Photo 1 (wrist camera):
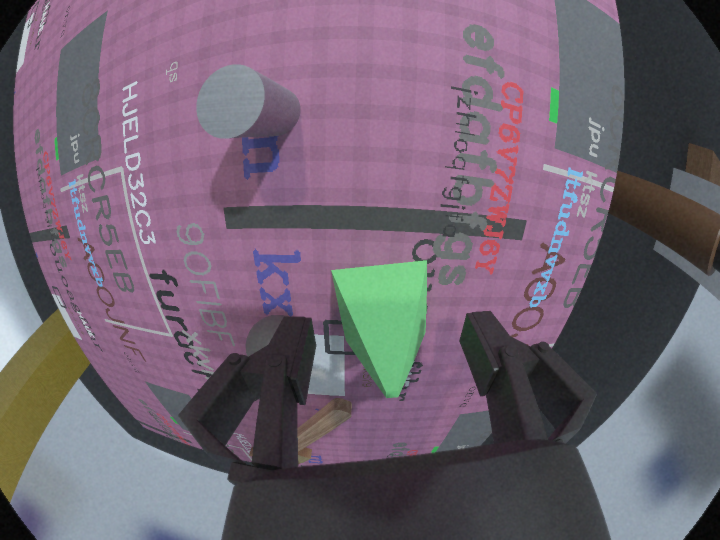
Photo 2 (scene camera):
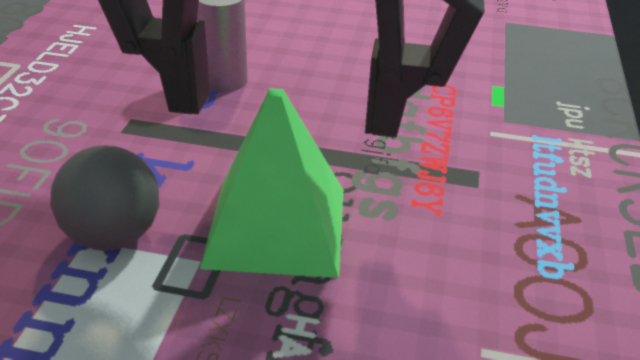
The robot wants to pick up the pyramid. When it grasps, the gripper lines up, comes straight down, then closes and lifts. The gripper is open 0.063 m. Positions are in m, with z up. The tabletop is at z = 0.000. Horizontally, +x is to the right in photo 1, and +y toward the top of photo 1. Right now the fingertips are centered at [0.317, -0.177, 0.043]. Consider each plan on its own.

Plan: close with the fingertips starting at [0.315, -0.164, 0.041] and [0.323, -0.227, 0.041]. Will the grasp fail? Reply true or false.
false

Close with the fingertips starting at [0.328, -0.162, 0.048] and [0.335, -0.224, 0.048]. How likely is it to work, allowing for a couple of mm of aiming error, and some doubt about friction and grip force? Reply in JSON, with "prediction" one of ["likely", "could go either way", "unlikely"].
{"prediction": "likely"}

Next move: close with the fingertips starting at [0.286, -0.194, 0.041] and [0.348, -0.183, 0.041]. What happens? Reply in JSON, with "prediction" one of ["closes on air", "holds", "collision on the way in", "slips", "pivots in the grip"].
{"prediction": "holds"}
